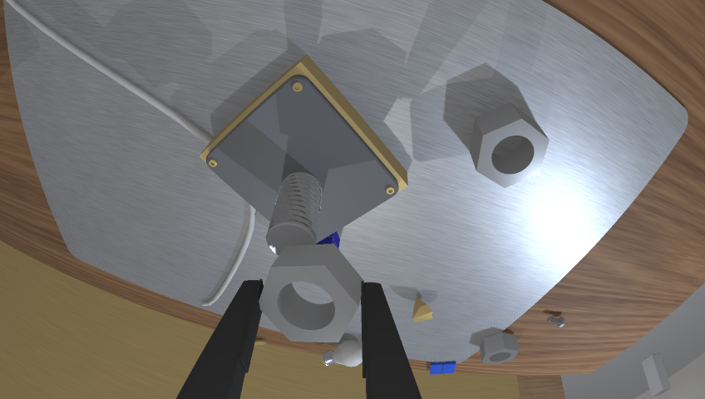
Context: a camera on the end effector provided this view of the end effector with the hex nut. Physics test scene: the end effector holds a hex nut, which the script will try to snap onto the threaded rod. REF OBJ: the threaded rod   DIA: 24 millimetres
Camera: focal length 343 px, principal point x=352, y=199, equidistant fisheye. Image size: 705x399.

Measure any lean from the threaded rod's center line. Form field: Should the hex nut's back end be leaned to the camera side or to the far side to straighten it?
The back end should be leaned 17° to the far side.
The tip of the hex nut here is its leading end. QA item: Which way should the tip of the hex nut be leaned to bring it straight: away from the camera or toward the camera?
The tip should be leaned 17° toward the camera.
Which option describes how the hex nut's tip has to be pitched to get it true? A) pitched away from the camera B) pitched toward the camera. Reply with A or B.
B
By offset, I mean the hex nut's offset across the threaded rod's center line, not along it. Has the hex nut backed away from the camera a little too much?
Yes
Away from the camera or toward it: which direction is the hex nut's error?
Away from the camera.
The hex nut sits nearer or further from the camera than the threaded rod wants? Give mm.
Further, 12.3 mm.
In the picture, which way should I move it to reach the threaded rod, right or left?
left
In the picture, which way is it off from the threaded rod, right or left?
right
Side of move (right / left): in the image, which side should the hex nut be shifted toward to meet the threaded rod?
Left
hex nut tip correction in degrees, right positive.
-11
